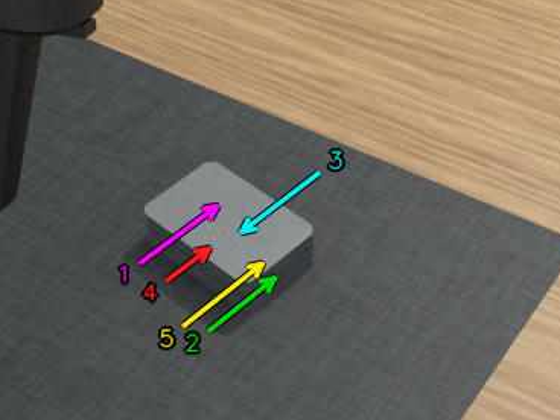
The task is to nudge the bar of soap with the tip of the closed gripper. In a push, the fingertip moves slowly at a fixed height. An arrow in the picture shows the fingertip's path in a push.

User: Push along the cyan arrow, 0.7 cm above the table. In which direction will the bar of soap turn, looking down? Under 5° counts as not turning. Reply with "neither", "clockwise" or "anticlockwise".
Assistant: neither
